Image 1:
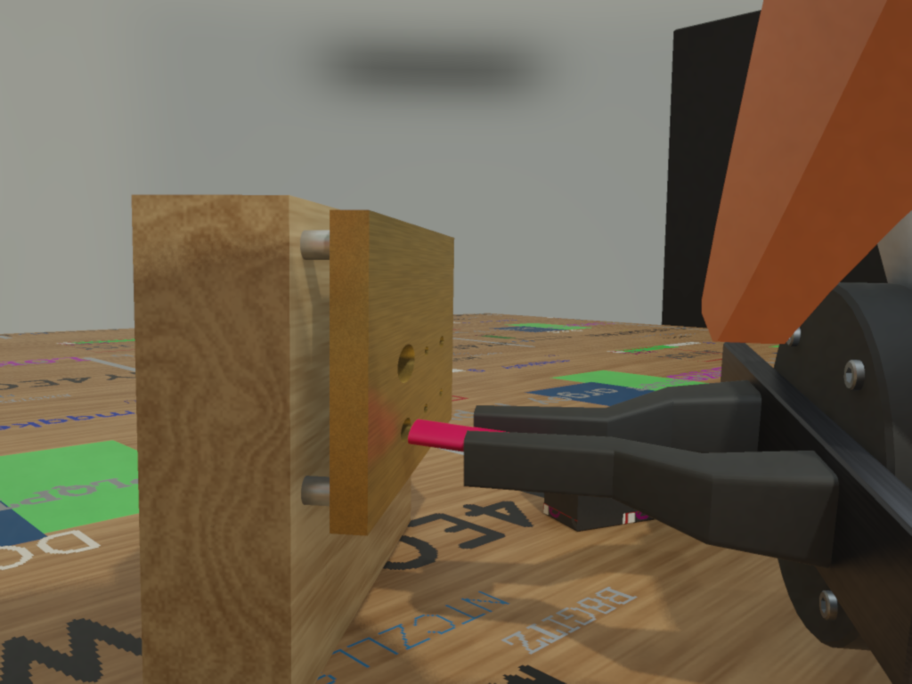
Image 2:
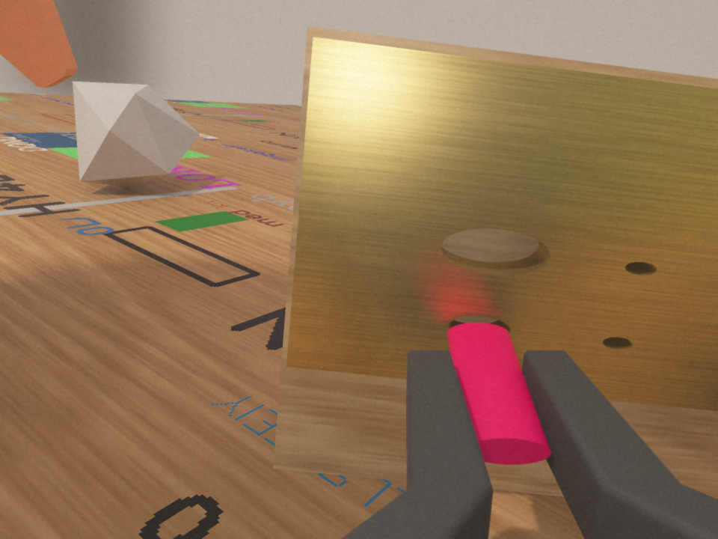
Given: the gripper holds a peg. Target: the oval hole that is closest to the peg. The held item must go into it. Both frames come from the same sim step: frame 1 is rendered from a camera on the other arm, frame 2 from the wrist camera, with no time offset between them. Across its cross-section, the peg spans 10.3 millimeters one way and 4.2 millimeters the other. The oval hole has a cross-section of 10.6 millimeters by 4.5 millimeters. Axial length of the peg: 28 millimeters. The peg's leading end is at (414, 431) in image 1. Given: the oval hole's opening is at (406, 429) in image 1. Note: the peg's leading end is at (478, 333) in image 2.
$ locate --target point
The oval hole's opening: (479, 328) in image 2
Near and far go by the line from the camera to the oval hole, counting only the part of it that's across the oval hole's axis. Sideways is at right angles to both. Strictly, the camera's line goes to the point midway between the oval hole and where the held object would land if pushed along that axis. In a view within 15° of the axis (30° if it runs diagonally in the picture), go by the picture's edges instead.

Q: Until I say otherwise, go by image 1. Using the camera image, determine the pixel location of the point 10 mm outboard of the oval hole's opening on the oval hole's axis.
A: (454, 431)
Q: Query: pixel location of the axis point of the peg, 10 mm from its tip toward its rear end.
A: (461, 438)
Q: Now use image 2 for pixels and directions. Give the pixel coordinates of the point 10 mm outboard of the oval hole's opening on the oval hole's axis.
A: (493, 357)
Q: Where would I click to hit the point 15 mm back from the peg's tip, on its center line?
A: (492, 388)
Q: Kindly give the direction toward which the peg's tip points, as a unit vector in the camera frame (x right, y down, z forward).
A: [0.06, -0.42, 0.91]
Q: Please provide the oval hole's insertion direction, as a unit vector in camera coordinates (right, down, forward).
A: [0.00, -0.34, 0.94]
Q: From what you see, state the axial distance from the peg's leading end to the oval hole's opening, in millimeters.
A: 1.8 mm
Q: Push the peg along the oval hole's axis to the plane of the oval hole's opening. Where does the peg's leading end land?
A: (475, 328)
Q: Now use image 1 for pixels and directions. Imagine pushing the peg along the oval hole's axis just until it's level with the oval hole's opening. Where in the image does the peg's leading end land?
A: (405, 430)
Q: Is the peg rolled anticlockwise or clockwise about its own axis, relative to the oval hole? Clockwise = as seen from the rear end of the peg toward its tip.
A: anticlockwise
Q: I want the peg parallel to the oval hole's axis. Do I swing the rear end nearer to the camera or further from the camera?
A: further
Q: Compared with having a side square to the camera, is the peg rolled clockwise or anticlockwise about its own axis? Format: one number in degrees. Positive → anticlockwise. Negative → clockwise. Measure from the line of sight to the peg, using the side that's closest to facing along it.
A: 20
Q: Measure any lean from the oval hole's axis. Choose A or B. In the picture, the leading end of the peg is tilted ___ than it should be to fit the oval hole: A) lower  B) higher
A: B
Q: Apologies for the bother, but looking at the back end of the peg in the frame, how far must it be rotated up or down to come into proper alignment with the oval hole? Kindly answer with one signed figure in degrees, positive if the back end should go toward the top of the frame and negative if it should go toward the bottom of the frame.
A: +6°
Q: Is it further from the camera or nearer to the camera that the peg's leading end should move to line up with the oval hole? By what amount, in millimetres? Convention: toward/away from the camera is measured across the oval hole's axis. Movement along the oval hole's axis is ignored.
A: further, 0.6 mm
